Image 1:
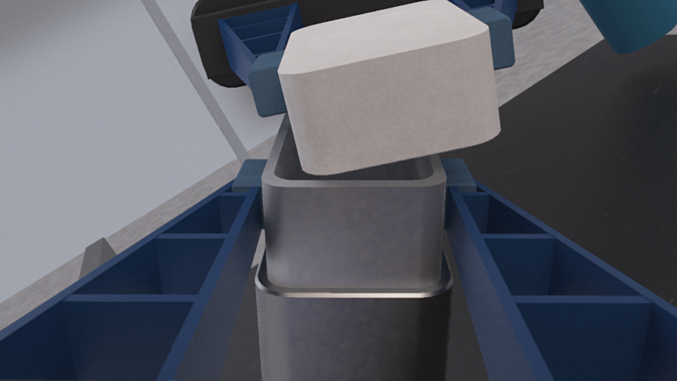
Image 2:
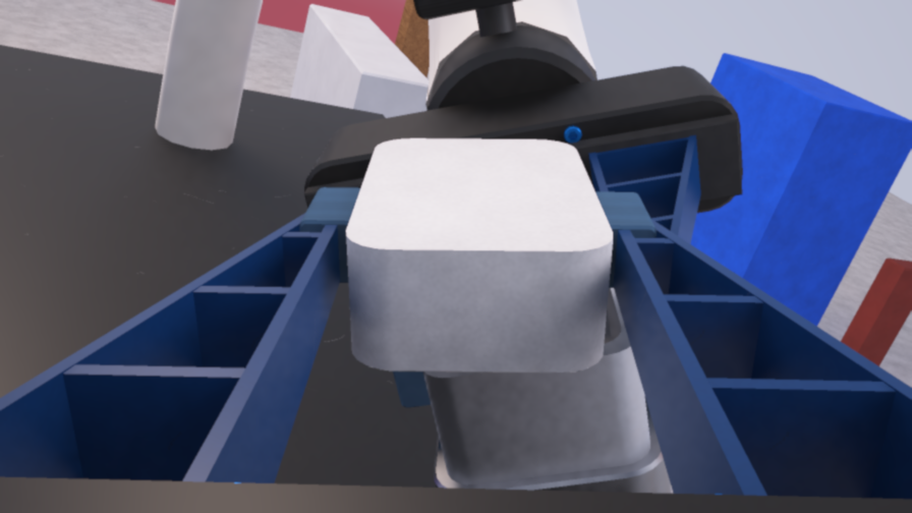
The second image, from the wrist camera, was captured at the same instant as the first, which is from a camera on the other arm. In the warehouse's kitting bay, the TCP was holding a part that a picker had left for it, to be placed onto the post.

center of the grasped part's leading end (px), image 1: [389, 117]
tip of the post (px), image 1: [353, 141]
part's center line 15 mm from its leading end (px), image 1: [378, 53]
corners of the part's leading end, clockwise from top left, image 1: [309, 101], [452, 71], [509, 139], [300, 181]
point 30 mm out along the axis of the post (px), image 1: [353, 4]
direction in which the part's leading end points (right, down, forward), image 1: [0.21, 0.90, 0.38]
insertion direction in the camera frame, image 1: [0.01, 0.93, 0.38]
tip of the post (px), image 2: [523, 289]
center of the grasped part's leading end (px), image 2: [475, 289]
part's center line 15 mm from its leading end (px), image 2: [476, 212]
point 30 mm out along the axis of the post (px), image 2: [496, 138]
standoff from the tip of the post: 4 mm
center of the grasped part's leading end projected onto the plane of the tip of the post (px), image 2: [479, 308]
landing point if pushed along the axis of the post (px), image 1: [389, 134]
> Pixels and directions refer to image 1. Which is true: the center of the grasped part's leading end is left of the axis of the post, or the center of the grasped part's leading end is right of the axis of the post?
right
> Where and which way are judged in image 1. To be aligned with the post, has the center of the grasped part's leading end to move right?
no
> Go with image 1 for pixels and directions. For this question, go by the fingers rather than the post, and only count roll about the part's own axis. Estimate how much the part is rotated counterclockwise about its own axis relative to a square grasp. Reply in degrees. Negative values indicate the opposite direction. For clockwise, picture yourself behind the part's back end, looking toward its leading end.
1
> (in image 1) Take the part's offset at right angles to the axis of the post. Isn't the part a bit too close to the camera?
No
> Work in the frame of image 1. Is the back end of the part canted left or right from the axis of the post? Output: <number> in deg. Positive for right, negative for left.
-11
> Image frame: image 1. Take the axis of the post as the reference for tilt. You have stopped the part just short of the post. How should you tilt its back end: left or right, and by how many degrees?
Right, 11°
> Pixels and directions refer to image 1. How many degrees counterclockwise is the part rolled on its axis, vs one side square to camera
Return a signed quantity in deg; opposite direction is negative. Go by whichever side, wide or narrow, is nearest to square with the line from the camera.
2
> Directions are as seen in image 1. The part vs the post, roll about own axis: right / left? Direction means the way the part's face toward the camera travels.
right
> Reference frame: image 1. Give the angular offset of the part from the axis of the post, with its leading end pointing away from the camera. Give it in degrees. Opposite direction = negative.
1
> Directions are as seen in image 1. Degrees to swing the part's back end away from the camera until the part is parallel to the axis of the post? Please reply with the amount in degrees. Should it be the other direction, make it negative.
1
